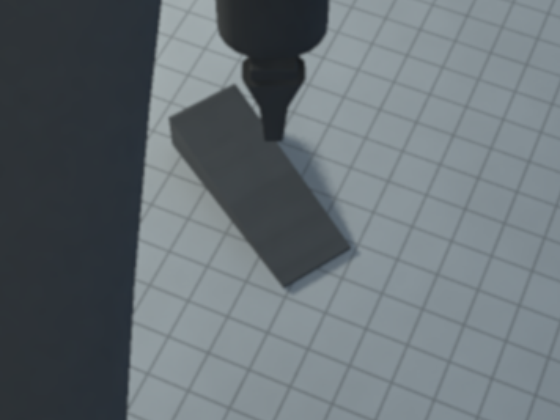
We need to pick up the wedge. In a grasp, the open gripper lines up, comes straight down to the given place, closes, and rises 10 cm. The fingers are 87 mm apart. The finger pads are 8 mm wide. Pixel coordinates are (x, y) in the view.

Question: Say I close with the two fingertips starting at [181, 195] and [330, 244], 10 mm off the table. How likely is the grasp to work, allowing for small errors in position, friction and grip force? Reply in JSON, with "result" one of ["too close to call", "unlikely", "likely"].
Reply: {"result": "unlikely"}
